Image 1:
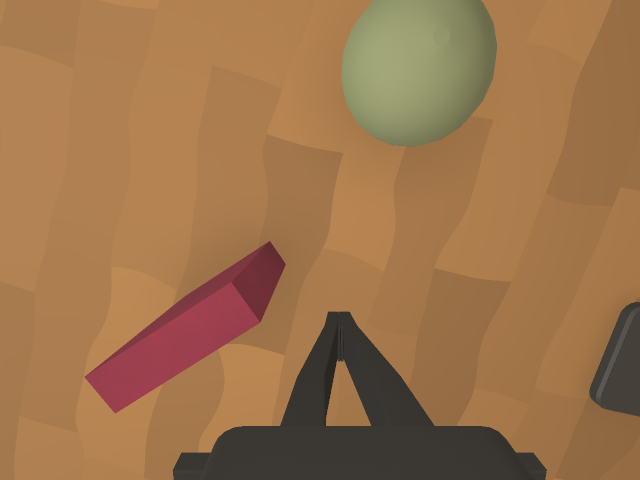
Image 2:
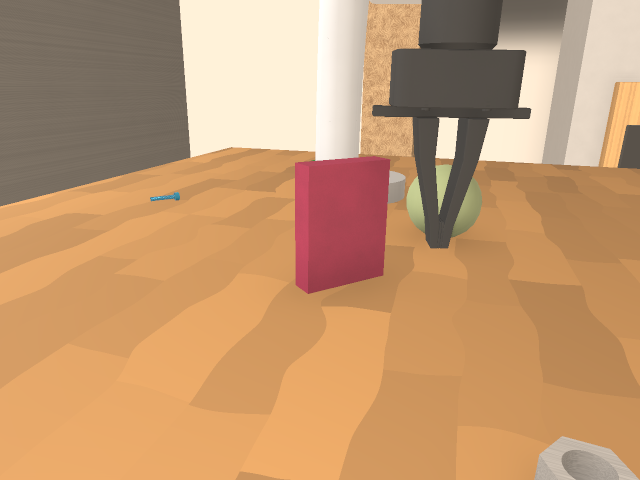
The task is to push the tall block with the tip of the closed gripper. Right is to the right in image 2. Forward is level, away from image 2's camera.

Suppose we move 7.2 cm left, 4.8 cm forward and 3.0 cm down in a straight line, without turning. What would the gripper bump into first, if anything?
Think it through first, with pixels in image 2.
Path of the gripper's tip: (436, 243) to (323, 259)
Height above the table: 3.3 cm to 0.3 cm
After 2.5 cm, a finger hits the tall block at (380, 160).
Answer: The tall block
